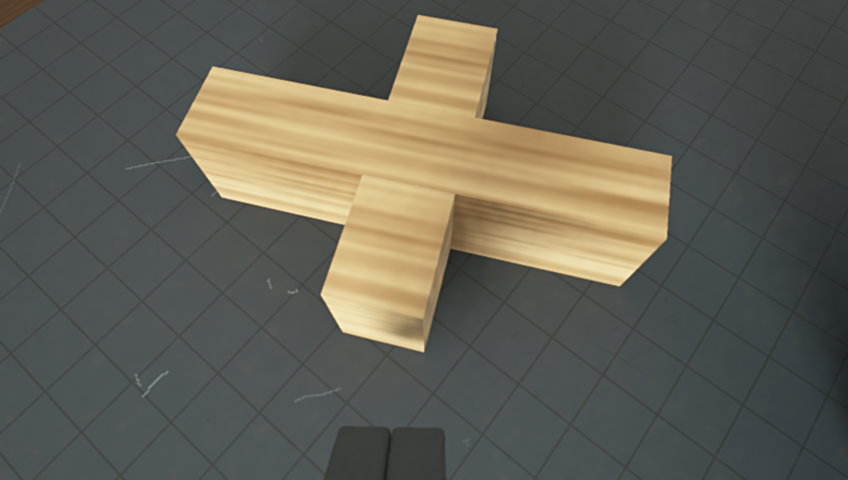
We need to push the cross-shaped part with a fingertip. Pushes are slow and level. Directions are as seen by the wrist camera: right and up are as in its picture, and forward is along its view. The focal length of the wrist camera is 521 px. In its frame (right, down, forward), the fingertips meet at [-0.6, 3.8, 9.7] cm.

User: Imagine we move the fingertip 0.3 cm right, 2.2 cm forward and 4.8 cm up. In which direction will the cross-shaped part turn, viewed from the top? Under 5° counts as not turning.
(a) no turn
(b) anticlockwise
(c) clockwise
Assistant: a
